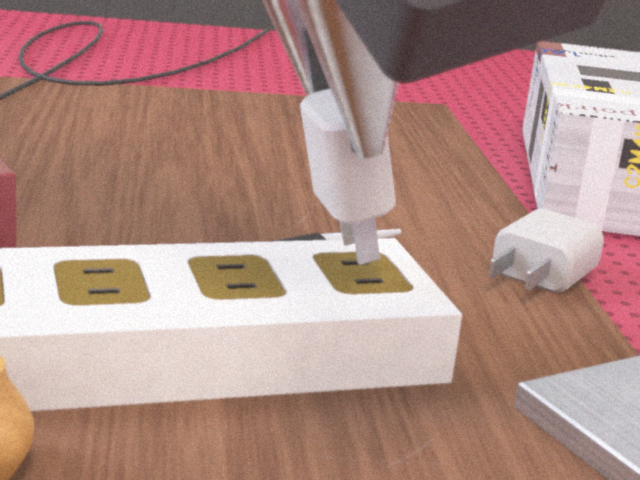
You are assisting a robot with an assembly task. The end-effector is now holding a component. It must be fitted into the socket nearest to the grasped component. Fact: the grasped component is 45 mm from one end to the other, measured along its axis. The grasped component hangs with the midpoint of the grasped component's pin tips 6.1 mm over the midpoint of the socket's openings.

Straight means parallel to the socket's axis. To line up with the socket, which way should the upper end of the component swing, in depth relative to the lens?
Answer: Away from the lens
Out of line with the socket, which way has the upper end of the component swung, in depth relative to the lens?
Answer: Toward the lens
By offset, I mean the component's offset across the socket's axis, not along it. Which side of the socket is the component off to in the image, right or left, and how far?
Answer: Left, 0.8 mm
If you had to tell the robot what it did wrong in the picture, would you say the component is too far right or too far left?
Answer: I'd say it's too far left.
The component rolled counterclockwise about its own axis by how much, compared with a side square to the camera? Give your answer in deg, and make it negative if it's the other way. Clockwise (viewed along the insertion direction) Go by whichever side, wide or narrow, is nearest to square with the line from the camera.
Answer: 15
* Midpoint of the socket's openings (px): [362, 271]
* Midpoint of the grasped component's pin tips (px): [361, 252]
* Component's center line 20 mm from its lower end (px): [352, 188]
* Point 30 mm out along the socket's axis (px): [373, 171]
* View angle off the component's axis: 62°
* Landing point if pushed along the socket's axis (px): [359, 271]
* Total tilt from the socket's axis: 15°
